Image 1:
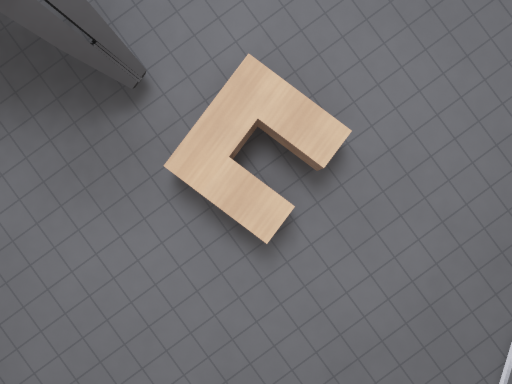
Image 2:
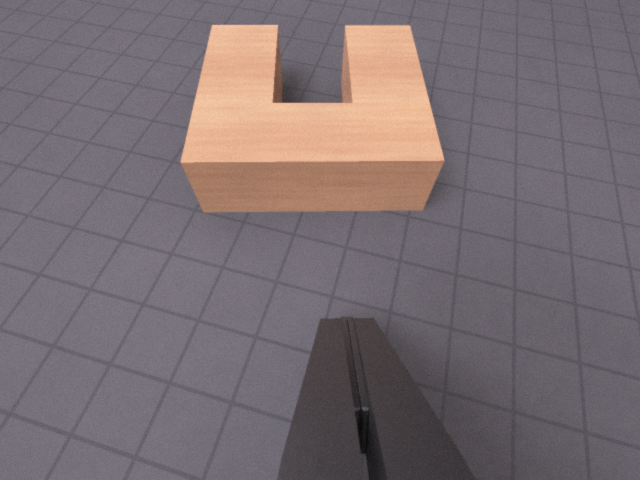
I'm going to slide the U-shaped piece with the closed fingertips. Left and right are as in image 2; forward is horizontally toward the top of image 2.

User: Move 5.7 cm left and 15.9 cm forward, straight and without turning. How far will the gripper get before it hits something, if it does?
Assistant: About 5.2 cm
